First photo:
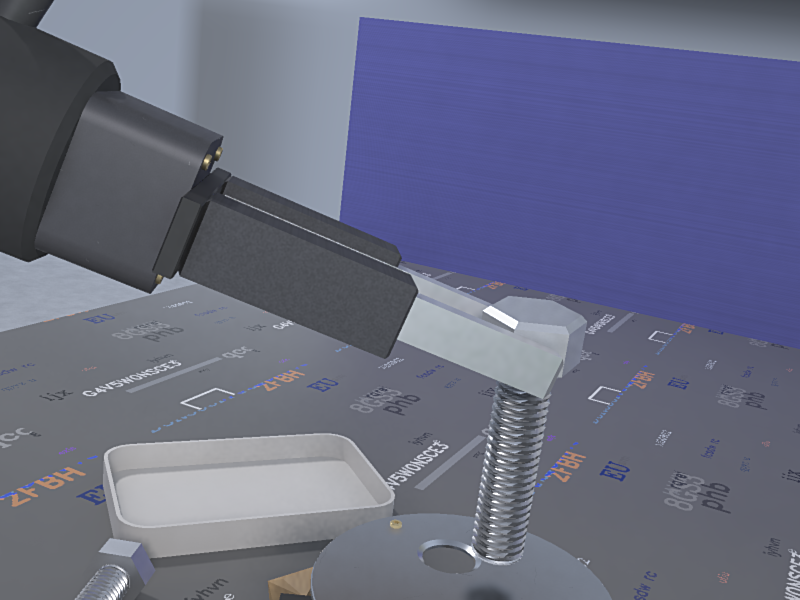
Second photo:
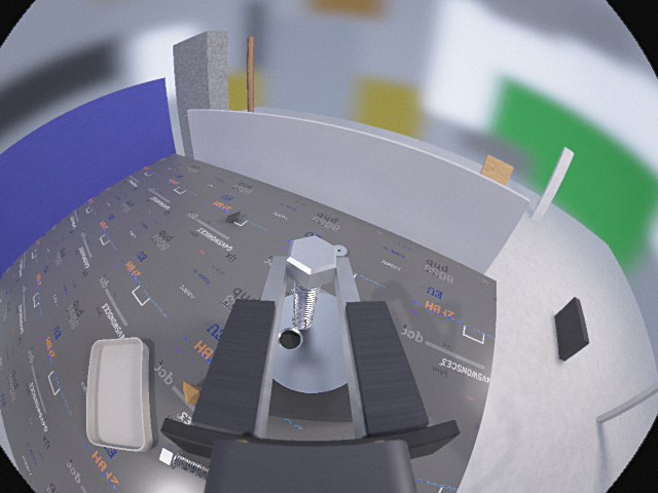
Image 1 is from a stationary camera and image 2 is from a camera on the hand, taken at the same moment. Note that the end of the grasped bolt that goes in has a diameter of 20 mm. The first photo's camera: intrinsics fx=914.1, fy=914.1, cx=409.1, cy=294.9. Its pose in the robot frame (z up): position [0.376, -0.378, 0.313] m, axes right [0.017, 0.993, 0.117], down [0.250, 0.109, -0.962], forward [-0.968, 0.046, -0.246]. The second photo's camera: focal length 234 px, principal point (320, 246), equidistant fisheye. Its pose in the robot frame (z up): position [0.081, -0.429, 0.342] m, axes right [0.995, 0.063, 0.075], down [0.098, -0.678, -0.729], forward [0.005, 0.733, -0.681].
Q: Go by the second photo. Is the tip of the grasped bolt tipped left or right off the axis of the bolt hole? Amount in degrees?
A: 3 degrees left
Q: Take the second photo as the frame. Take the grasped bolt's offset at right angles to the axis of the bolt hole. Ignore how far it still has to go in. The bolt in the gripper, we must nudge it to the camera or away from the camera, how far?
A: To the camera, 14.3 mm.
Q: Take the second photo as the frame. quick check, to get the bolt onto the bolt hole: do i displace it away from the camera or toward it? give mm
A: toward the camera, 14.3 mm
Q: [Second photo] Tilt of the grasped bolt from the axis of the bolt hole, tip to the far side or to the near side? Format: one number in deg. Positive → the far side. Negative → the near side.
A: 1
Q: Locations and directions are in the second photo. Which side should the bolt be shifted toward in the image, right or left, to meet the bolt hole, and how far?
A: Left, 11.8 mm
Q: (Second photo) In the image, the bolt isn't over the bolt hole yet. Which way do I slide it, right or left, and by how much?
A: Left, 11.8 mm
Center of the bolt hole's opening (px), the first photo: (449, 555)
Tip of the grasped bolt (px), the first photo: (496, 550)
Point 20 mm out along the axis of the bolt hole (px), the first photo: (456, 508)
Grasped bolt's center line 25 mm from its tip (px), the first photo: (506, 491)
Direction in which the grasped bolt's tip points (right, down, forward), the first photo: [-0.11, 0.95, 0.31]
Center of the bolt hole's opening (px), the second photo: (289, 338)
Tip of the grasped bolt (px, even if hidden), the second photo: (301, 321)
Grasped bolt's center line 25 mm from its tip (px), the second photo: (303, 307)
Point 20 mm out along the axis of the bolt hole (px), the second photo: (289, 329)
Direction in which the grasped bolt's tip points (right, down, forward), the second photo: [-0.14, 0.72, 0.68]
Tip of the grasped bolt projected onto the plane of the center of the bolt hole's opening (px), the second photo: (301, 325)
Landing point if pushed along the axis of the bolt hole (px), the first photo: (492, 573)
